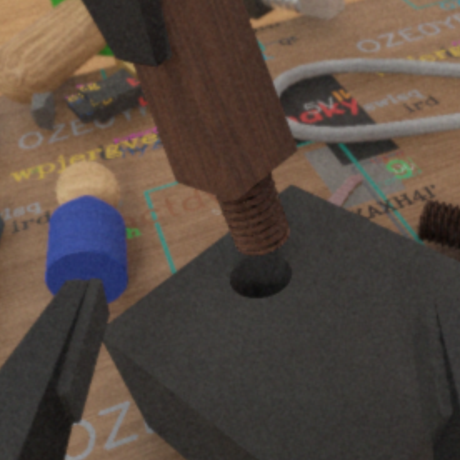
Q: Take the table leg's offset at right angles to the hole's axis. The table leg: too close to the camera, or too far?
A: Too far

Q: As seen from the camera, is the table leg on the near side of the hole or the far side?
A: far

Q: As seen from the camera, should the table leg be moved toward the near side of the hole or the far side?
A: near

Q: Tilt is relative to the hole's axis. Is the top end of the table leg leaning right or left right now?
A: Left

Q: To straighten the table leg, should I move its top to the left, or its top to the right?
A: Top to the right

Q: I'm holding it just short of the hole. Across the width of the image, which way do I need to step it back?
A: To the left.

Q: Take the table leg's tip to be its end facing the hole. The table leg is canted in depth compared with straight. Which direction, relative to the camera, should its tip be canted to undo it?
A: Away from the camera

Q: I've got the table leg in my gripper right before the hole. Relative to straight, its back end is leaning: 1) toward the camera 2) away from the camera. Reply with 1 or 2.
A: 2

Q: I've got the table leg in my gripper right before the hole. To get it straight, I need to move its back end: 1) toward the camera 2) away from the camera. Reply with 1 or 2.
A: 1
